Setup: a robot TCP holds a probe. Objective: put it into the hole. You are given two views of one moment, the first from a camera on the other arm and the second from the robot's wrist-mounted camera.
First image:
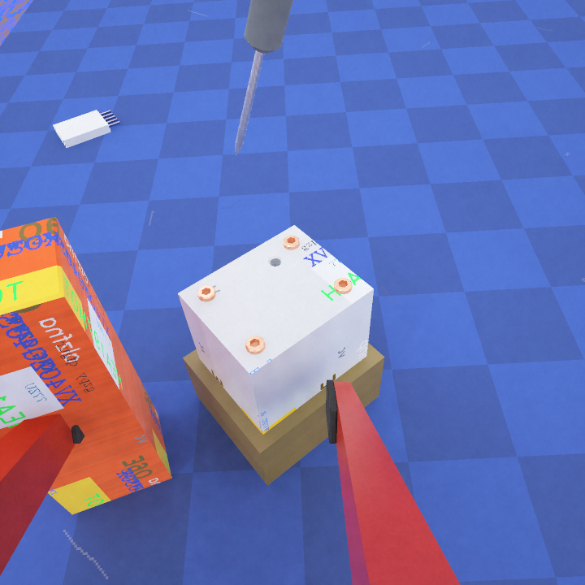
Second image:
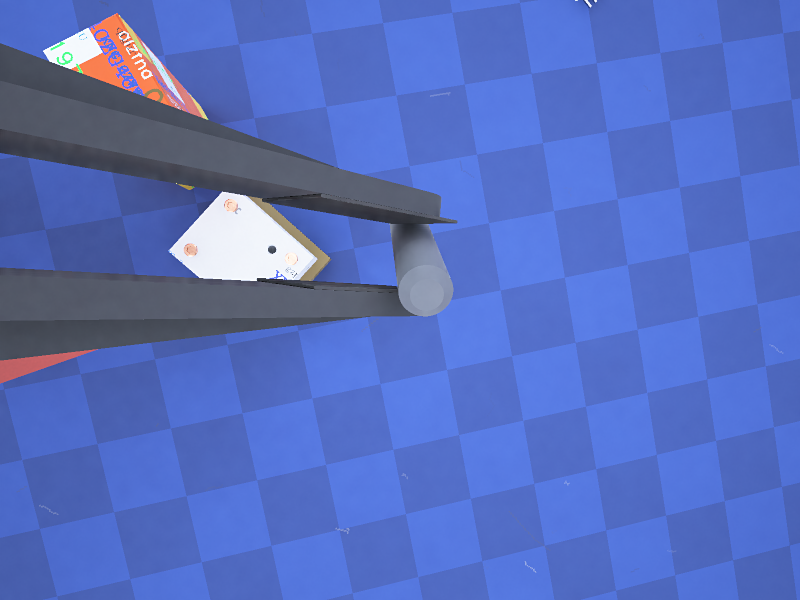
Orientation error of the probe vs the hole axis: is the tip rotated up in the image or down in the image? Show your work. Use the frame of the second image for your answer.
Tip at (399, 191)
50 mm back along its center line: (408, 224)
If it were straight, that would be at (419, 164)
The difference has a component of 58.9 px down in the image
At about 3.71 px/mm, that's 58.9 / 3.71 = 15.9 mm
Its back end leans asin(15.9 / 50) = 19° that way, so its tip points up in the image
Final answer: Up
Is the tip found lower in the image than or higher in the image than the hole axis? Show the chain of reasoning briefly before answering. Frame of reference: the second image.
Tip at (399, 191), hole at (271, 249)
Gap along the axis ≈ 0.2 mm
Pushed straight in, it lands at (399, 191)
Its miss has a component of 59.6 px up in the image
Scale that way ≈ 2.79 px/mm
Offset = 59.6 / 2.79 = 21.4 mm
Final answer: Higher
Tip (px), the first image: (236, 155)
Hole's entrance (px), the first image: (275, 261)
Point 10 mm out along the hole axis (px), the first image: (272, 233)
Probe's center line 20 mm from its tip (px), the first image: (248, 104)
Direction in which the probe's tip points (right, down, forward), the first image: [-0.26, 0.55, 0.80]
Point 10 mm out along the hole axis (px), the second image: (267, 248)
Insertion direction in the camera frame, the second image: [-0.11, -0.06, 0.99]
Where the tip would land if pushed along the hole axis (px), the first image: (236, 155)
